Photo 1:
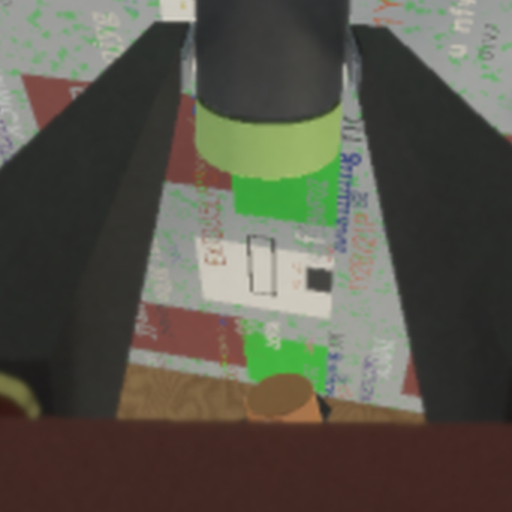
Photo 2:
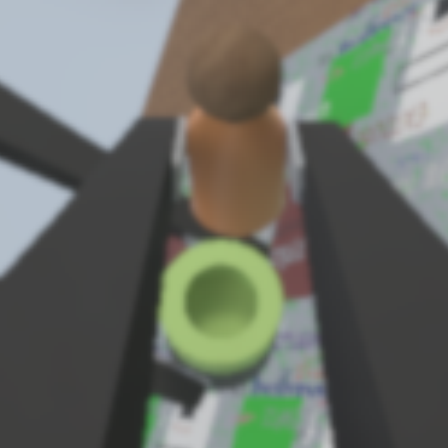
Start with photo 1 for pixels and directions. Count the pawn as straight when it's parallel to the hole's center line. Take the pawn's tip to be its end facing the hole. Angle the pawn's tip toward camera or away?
toward

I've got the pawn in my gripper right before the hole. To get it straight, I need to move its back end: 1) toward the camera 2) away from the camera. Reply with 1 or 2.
2

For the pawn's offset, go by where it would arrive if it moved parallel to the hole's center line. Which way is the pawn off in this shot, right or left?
It's off to the right.

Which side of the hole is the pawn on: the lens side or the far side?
the far side

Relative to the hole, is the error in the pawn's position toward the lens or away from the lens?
Away from the lens

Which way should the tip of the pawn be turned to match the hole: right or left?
Right

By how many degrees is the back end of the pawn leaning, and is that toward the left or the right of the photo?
14°, toward the right.

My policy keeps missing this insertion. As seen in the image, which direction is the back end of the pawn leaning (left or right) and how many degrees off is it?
Right, 14 degrees
